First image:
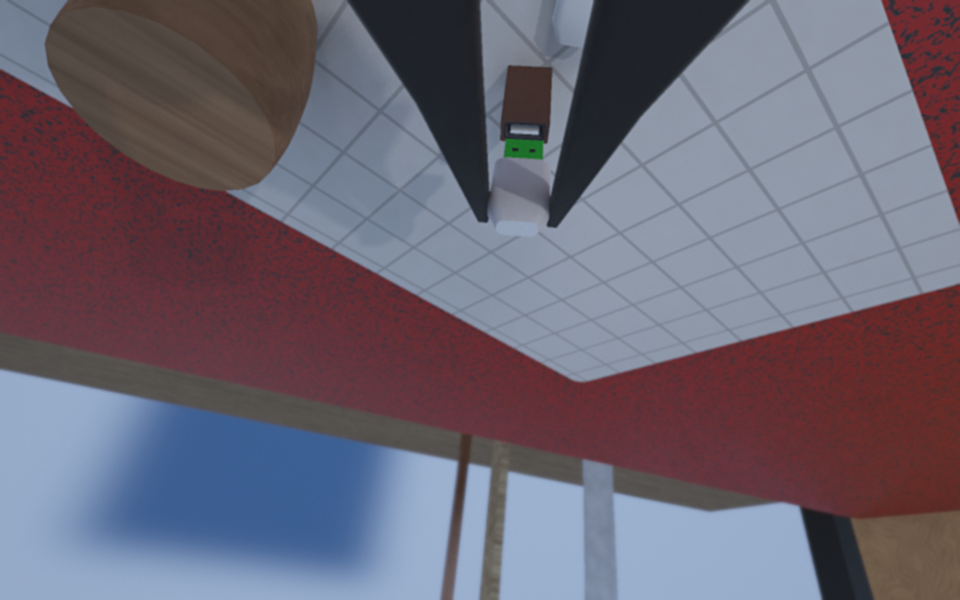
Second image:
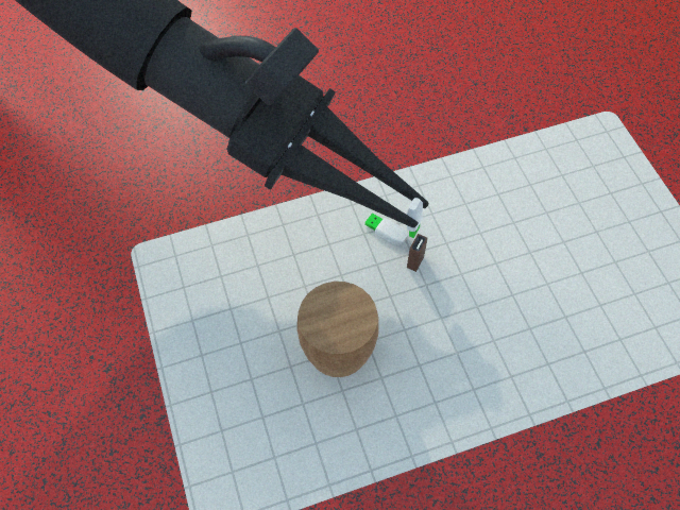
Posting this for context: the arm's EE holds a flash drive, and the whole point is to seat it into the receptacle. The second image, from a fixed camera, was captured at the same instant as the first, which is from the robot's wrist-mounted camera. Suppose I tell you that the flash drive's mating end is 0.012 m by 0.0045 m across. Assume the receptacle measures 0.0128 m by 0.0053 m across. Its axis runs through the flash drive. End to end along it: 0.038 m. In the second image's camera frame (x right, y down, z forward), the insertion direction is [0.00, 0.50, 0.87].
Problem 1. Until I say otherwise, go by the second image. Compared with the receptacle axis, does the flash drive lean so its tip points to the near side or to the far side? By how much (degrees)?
1 degree to the near side
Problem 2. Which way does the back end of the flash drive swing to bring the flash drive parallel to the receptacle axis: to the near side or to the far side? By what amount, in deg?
1 degree to the near side
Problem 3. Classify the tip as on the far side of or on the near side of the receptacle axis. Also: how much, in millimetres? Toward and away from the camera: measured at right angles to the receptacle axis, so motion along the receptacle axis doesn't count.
1.7 mm to the far side
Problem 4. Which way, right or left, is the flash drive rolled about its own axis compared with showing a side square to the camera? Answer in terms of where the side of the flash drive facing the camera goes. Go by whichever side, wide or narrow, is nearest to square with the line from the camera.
left
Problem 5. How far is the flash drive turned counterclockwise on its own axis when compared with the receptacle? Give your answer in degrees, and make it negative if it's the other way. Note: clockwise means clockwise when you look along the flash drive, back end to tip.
0
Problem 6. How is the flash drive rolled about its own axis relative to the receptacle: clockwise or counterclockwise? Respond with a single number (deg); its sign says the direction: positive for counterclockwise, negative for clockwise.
0
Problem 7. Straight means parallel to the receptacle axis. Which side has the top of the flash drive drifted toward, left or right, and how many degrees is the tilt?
Left, 5°
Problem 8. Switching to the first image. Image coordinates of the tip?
(524, 145)
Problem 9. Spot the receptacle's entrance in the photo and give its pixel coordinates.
(524, 131)
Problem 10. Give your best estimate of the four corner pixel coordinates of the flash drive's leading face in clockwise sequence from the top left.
(505, 138), (543, 140), (542, 152), (505, 150)
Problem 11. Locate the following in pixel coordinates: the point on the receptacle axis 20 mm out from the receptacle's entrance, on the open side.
(521, 171)
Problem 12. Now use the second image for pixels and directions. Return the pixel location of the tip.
(414, 231)
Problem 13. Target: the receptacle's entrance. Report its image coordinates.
(418, 243)
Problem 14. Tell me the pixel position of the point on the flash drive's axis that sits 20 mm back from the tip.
(414, 217)
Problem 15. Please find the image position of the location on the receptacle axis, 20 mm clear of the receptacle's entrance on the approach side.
(421, 230)
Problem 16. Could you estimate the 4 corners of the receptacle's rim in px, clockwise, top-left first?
(419, 236), (424, 238), (418, 250), (412, 248)
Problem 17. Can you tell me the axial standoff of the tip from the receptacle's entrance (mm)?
13.6
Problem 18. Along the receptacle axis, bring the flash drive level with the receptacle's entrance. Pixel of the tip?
(413, 240)
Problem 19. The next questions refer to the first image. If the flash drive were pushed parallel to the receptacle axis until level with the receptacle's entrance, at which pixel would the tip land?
(526, 118)
